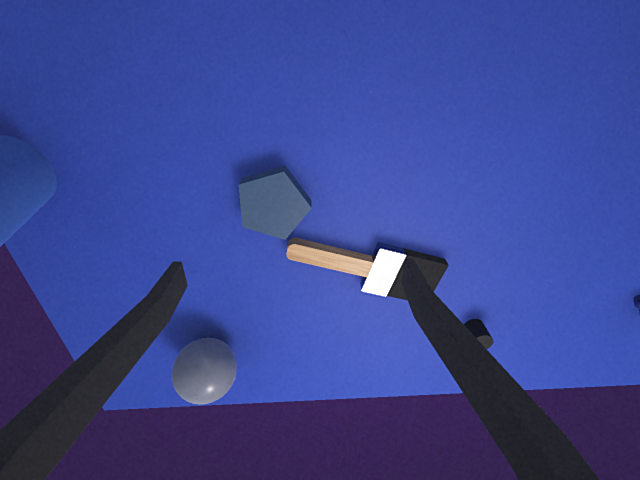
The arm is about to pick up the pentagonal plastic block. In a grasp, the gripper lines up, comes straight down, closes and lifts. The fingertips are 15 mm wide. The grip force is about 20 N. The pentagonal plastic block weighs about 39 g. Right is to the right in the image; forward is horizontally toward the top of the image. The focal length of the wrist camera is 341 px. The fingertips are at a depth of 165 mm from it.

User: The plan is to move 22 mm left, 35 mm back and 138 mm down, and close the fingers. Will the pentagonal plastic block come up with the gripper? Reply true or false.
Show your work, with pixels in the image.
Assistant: Open fingertips: [218, 214] and [338, 213]
Their height above the table: 8 mm
Way in: clear.
The fingers overlap it by 8 mm from their tips.
Width at the pads: 57 mm
Once gripped, the pads press on it about 20° from head-on.
Weight: about 39 g
Center of mass: [273, 203], 10 mm horizontally from the middle of where it's gripped
The pads can hold that.
Answer: true

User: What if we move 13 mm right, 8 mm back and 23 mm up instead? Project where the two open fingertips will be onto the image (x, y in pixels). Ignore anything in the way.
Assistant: [201, 321] and [442, 317]

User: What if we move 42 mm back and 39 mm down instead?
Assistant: [217, 292] and [381, 290]

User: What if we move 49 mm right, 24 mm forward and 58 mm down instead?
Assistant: [292, 182] and [467, 181]

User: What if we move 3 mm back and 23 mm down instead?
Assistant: [200, 253] and [392, 251]
